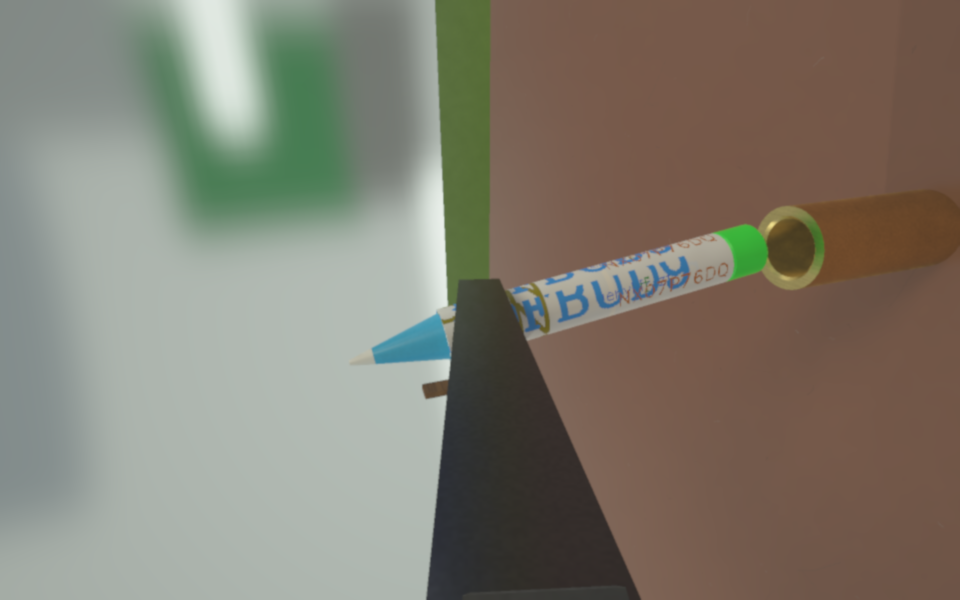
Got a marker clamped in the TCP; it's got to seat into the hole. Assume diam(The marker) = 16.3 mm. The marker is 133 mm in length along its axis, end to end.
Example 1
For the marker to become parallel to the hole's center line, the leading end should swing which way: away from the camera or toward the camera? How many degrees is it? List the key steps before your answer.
Leading end at (751, 248)
50 mm back along its center line: (614, 287)
If it were straight, that would be at (615, 267)
The difference has a component of 5.2 px away from the camera
At about 1.62 px/mm, that's 5.2 / 1.62 = 3.2 mm
Its tail end leans asin(3.2 / 50) = 4° that way, so its leading end points toward the camera
Final answer: Away, 4°
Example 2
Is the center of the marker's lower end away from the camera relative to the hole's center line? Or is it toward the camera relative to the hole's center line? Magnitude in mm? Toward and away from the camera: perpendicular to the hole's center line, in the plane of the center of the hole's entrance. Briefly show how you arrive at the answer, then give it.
Leading end at (751, 248), hole at (787, 248)
Gap along the axis ≈ 10.5 mm
Pushed straight in, it lands at (777, 244)
Its miss has a component of 9.0 px away from the camera
Scale that way ≈ 2.45 px/mm
Offset = 9.0 / 2.45 = 3.7 mm
Final answer: Away, 3.7 mm
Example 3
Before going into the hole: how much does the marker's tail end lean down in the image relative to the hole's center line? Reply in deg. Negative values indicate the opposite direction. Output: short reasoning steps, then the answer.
Leading end at (751, 248)
50 mm back along its center line: (614, 287)
If it were straight, that would be at (615, 267)
The difference has a component of 19.0 px down in the image
At about 3.23 px/mm, that's 19.0 / 3.23 = 5.9 mm
Its tail end leans asin(5.9 / 50) = 7° that way, so its leading end points up in the image
Final answer: 7
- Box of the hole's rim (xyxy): [764, 218, 812, 277]
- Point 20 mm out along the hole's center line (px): (736, 255)
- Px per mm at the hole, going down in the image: 3.1
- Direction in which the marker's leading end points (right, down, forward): [0.95, -0.26, 0.18]
